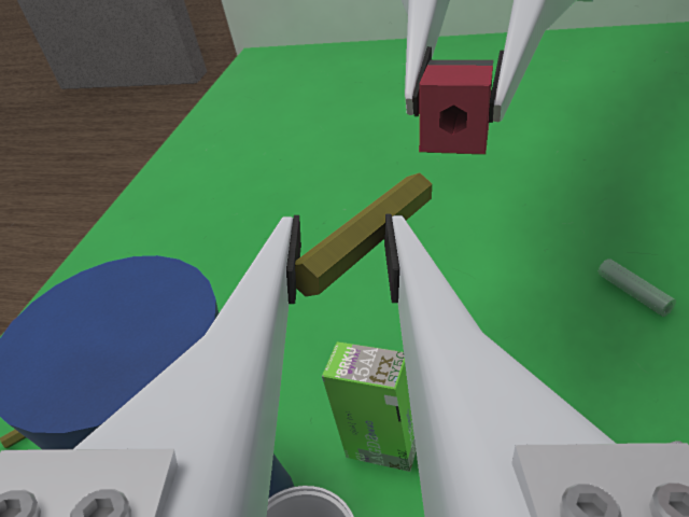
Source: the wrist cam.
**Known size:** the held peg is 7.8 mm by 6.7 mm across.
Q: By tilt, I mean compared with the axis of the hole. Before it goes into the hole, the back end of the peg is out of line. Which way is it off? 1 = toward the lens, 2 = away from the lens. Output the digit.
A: 2
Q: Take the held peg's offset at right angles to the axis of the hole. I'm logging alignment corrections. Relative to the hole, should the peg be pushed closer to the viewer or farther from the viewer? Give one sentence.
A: It should be pushed closer to the viewer.
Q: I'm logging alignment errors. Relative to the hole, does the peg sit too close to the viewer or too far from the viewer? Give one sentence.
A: It sits too far from the viewer.
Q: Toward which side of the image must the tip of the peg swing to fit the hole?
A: Left
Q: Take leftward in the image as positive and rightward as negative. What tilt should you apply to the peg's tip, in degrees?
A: 21°
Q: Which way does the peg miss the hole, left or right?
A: left
